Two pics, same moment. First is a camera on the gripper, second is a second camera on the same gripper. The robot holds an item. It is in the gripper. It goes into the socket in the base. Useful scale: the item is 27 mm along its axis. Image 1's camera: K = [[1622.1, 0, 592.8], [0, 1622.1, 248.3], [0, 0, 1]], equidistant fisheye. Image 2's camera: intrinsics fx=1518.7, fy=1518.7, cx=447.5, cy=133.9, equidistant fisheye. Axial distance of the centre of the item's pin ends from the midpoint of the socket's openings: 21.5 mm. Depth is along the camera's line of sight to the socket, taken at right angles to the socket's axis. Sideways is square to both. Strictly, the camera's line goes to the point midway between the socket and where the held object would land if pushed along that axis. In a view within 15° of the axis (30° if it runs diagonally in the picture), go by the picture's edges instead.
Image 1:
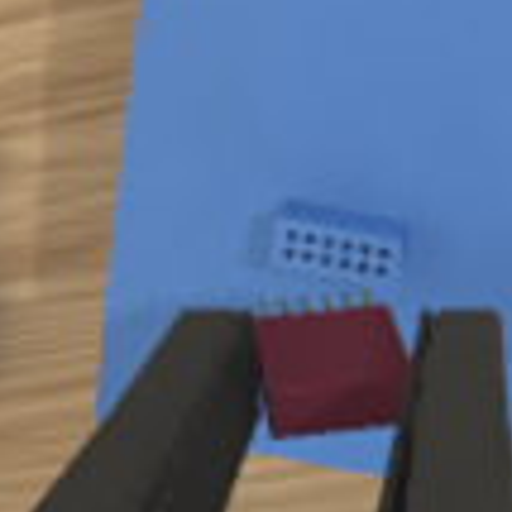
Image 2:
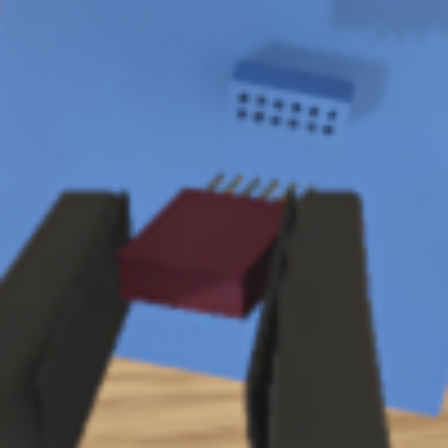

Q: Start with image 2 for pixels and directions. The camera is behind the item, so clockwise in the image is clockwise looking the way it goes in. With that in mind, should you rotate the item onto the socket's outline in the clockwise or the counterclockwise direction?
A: Rotate it in the clockwise direction.
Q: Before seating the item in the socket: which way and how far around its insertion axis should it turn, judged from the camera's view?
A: clockwise 11.8°
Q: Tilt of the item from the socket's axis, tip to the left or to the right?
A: right
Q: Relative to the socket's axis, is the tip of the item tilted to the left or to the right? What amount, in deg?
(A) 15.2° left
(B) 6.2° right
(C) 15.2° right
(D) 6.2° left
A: C
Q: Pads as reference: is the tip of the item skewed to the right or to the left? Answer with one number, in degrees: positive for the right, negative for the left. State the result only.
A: 15.7
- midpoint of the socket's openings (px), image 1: (336, 253)
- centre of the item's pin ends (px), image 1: (314, 307)
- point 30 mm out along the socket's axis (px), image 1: (301, 342)
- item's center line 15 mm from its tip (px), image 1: (329, 359)
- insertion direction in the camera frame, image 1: [-0.01, -0.34, 0.94]
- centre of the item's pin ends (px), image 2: (266, 190)
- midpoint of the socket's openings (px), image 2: (286, 114)
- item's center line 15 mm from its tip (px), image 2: (221, 241)
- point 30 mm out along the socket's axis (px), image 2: (261, 215)
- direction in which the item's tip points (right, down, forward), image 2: [0.27, -0.38, 0.88]
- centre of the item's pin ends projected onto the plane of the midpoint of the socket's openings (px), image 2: (284, 120)
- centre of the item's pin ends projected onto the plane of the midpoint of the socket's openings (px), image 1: (337, 247)
